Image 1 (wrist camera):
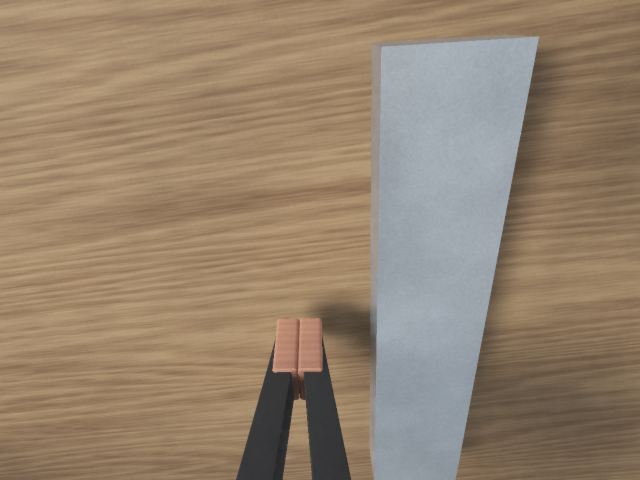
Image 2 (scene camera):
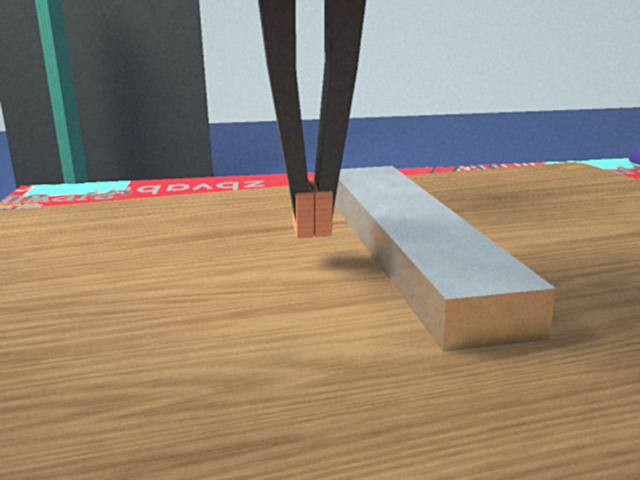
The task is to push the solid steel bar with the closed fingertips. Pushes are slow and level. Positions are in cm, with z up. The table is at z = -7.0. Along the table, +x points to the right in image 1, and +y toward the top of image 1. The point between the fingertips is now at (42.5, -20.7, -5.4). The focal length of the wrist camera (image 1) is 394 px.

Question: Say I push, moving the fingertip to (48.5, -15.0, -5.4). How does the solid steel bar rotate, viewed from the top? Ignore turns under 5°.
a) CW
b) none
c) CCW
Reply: a
